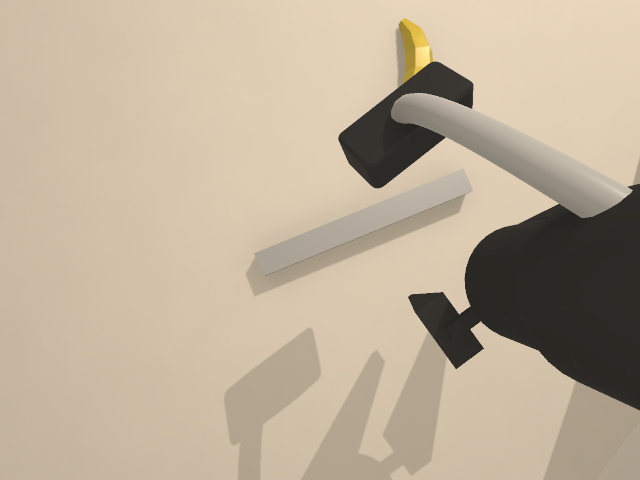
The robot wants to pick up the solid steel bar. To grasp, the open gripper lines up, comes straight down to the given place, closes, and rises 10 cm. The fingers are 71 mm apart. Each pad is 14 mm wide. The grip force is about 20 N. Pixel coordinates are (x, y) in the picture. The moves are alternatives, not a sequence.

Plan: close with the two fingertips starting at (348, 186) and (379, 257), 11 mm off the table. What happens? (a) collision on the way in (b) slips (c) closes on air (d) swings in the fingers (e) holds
e

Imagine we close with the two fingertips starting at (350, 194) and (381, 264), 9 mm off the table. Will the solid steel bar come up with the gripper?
Yes.

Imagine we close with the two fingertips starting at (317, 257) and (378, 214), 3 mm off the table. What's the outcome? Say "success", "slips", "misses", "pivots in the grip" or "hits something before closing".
hits something before closing

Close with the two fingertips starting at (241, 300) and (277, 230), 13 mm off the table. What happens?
It slips out as the fingers close.

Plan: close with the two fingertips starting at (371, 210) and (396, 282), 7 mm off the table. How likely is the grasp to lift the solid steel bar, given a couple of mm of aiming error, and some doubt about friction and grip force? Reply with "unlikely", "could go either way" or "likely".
unlikely

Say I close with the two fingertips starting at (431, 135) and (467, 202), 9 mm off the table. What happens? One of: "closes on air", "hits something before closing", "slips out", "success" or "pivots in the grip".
pivots in the grip

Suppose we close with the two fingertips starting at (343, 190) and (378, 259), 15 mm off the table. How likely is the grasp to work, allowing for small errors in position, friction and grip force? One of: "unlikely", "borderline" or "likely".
borderline

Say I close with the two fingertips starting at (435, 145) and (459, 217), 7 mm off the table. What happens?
It swings in the fingers, since they grip too far from its center of mass.

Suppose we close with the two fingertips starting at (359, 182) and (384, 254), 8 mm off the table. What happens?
It's held firmly, and lifts cleanly.

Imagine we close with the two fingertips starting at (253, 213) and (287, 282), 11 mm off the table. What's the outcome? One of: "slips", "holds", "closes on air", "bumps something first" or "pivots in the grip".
pivots in the grip
